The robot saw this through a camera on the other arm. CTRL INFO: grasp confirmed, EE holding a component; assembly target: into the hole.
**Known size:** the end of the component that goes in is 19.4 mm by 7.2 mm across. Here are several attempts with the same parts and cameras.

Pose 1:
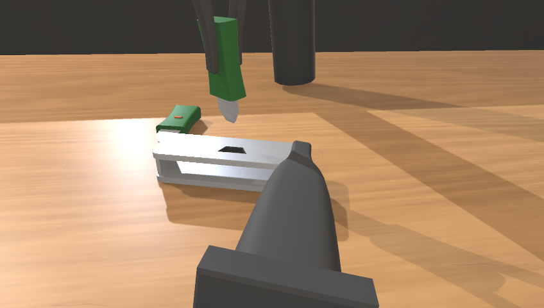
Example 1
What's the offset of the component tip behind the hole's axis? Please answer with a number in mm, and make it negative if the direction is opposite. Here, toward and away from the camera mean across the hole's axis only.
5.8
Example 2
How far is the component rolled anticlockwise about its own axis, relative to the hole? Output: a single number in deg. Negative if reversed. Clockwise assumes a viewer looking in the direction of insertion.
-40

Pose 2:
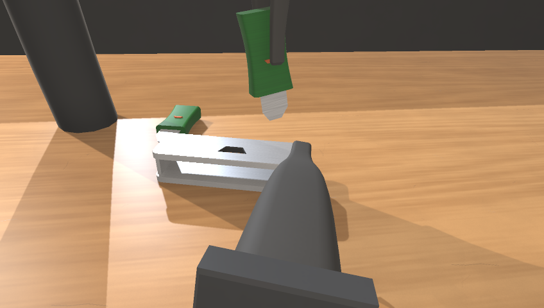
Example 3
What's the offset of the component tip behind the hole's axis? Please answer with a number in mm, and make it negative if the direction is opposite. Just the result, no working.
-7.9
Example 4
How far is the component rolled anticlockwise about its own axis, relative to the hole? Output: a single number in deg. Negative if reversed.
30
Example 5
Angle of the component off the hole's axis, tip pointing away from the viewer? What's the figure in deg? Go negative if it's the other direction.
-1

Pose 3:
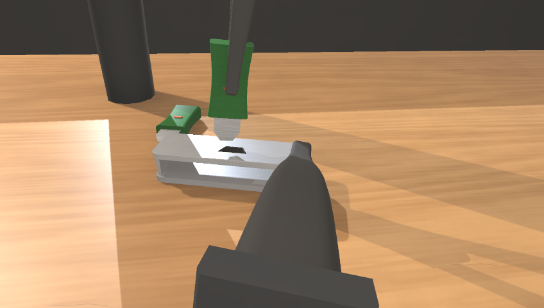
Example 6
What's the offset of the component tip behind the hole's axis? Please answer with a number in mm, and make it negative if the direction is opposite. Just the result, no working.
2.8
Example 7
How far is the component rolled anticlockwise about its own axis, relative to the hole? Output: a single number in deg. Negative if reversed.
14
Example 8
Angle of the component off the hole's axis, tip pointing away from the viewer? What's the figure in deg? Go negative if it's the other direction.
0

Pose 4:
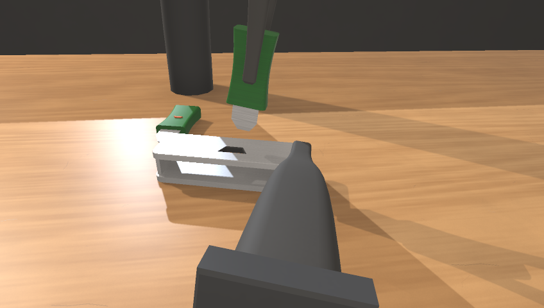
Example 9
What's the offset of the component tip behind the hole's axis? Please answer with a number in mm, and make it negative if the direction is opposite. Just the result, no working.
2.1
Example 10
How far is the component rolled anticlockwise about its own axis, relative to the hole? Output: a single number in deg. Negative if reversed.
-2
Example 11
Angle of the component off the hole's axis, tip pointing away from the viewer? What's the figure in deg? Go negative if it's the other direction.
2

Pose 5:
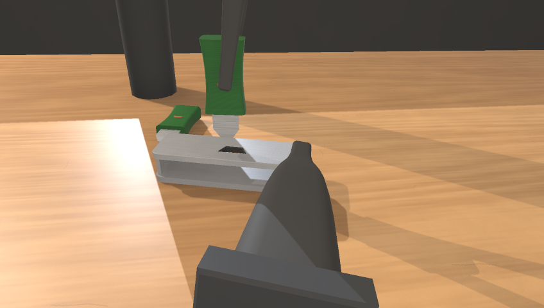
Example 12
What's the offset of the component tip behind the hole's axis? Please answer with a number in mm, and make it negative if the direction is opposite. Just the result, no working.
1.0
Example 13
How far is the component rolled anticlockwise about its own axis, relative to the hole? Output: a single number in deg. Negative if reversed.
6
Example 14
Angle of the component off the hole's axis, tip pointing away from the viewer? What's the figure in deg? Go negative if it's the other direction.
0

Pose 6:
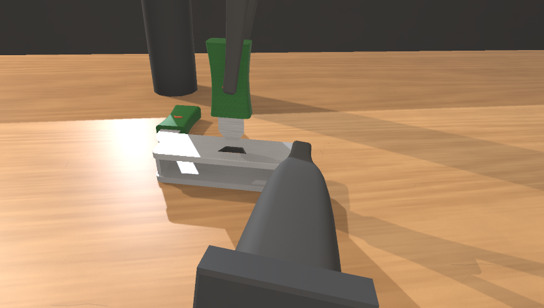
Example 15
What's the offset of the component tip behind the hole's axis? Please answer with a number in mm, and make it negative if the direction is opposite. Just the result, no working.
0.0
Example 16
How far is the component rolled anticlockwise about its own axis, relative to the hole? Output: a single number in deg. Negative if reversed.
0
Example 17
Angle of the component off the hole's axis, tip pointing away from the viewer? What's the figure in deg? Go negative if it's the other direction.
0
